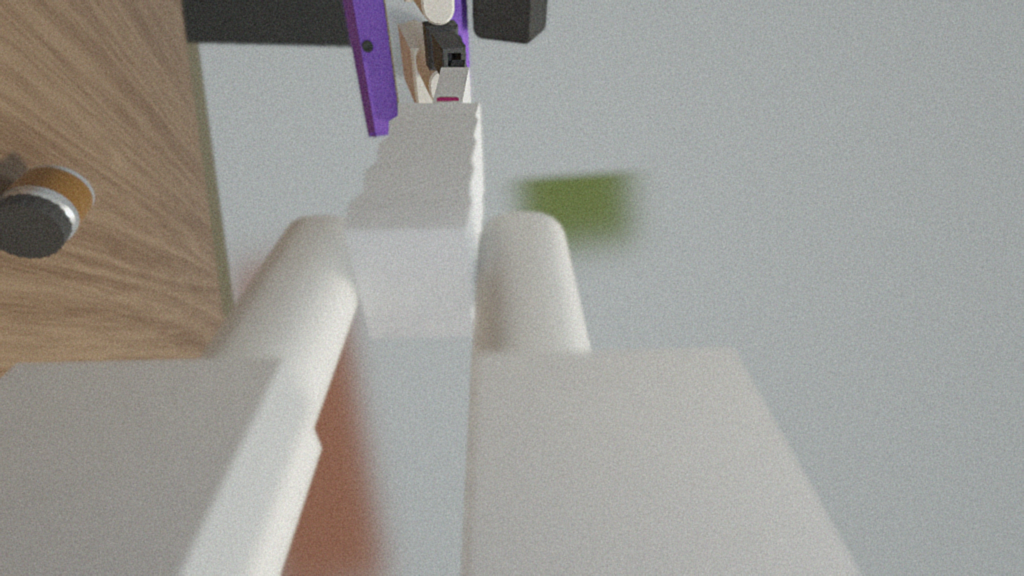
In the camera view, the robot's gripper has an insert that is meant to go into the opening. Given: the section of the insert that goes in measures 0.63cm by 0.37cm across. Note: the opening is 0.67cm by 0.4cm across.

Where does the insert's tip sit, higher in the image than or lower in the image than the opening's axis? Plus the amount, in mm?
0 mm
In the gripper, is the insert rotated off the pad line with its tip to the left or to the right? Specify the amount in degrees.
0.1° left
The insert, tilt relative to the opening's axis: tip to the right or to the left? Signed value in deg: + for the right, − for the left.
+15.5
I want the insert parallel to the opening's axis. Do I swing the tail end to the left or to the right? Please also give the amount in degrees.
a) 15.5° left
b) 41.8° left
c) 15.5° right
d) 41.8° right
c
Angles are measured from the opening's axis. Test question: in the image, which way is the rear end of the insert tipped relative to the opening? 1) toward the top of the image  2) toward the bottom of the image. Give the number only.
1
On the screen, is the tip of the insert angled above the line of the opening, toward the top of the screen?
No
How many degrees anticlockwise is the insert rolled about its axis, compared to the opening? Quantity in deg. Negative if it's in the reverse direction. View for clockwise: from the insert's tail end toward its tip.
+0.5
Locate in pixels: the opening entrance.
(454, 64)
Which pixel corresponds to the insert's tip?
(459, 71)
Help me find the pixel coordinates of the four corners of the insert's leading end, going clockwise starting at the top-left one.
(452, 59), (465, 59), (466, 83), (454, 83)
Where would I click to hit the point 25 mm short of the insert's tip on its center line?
(454, 98)
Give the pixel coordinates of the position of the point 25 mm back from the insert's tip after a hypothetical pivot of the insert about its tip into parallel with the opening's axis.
(482, 104)
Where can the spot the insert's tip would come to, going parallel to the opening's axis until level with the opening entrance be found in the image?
(454, 64)
